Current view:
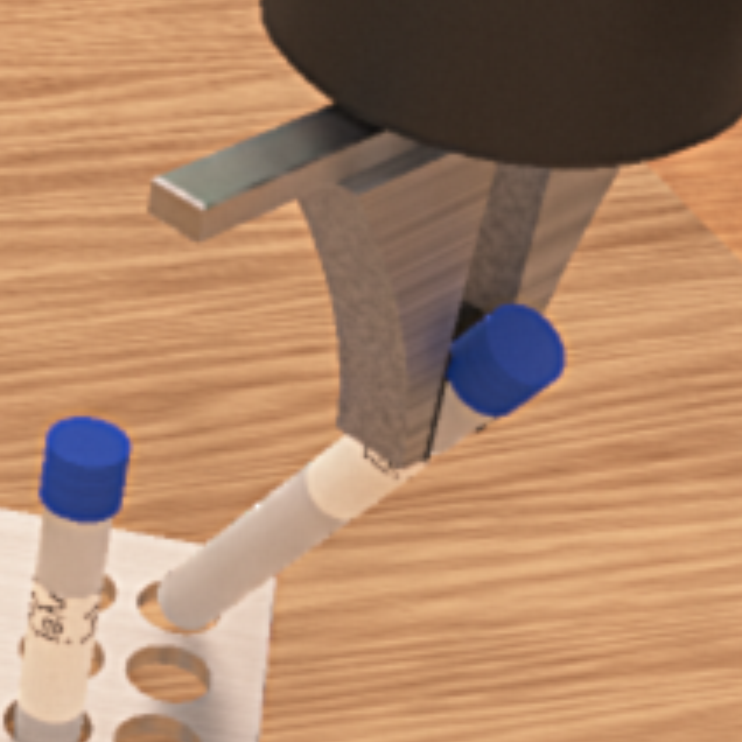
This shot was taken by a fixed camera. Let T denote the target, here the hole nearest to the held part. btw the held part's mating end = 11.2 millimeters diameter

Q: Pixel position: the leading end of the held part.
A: (183, 602)
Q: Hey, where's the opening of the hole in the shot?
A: (178, 606)
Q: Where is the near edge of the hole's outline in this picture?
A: (174, 633)
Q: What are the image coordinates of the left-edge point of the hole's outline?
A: (136, 598)
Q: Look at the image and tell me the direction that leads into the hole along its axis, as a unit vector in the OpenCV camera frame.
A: [-0.06, 0.85, 0.52]
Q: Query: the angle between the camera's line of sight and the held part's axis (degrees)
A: 36
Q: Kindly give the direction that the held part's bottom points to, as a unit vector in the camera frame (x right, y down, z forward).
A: [-0.35, 0.47, 0.81]
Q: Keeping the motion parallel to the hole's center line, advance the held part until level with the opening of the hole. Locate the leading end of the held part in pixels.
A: (179, 626)
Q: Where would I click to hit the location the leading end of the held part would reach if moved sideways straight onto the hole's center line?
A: (182, 582)
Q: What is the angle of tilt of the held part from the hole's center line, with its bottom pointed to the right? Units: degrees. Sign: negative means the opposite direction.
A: -23
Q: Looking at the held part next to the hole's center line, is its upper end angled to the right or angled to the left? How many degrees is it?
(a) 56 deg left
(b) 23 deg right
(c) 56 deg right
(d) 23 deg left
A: b
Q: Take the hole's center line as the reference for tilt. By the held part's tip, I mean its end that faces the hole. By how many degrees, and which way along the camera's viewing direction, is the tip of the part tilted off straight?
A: 23° away from the camera
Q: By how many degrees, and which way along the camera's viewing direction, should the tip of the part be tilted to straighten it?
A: 23° toward the camera
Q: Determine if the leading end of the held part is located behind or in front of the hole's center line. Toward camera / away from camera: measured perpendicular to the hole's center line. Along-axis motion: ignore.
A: in front
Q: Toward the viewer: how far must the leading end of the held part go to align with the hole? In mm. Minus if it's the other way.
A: -5
